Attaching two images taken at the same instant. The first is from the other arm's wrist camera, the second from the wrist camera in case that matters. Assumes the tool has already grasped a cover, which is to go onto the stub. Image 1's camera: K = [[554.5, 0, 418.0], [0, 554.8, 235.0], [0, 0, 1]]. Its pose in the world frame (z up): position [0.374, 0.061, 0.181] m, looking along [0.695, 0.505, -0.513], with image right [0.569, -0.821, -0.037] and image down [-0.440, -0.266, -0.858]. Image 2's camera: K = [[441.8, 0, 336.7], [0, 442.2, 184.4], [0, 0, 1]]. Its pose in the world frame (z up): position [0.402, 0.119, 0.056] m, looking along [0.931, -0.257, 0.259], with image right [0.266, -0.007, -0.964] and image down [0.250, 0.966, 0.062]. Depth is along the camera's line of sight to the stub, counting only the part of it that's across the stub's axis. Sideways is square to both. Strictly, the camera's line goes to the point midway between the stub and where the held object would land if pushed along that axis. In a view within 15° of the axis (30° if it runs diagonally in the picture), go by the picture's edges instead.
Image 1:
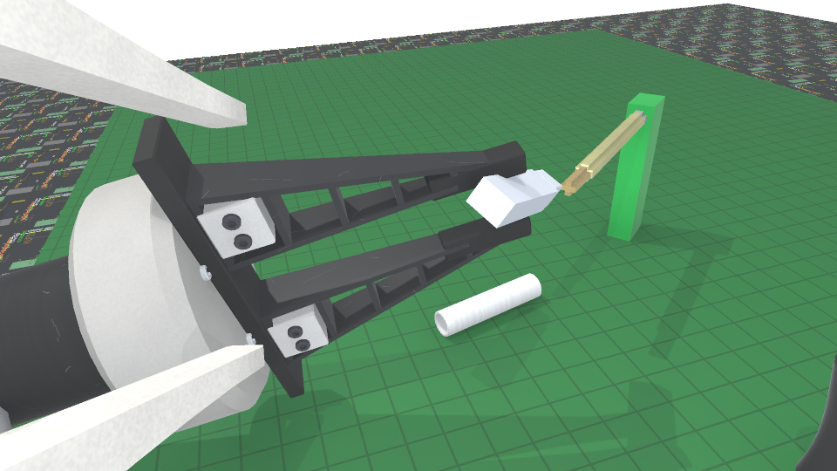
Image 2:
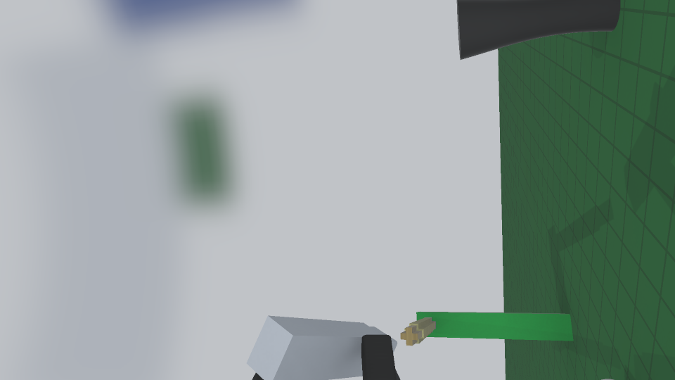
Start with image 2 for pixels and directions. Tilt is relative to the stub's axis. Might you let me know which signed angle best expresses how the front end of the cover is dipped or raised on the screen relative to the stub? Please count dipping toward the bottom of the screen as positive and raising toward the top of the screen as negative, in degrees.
+4°

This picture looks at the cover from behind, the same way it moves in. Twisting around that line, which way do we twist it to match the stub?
Counterclockwise.

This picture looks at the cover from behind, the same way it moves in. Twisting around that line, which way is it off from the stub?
Clockwise.

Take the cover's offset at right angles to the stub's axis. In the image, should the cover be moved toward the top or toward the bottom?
Top

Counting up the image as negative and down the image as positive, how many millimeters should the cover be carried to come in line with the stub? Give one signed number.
-2.6 mm

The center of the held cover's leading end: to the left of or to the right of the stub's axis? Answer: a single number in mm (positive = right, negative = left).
-7.8

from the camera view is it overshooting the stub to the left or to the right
to the left

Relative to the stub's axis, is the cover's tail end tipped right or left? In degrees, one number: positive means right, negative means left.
-19

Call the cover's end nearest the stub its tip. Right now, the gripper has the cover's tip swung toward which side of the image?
Right

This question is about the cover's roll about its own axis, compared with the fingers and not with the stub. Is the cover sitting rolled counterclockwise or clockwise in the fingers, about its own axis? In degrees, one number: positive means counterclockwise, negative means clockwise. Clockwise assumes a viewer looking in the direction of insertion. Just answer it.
-30
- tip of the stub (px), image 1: [567, 188]
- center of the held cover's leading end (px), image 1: [544, 188]
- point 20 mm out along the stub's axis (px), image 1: [548, 208]
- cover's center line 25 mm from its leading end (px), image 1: [522, 193]
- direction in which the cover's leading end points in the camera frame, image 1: [0.49, -0.15, 0.86]
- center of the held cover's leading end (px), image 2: [379, 348]
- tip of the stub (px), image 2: [409, 336]
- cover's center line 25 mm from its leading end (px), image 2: [337, 348]
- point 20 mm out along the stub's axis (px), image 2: [402, 340]
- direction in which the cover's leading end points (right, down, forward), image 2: [0.57, 0.28, 0.78]
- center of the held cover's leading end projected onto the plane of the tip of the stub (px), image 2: [388, 343]
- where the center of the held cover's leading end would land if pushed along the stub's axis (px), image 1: [563, 170]
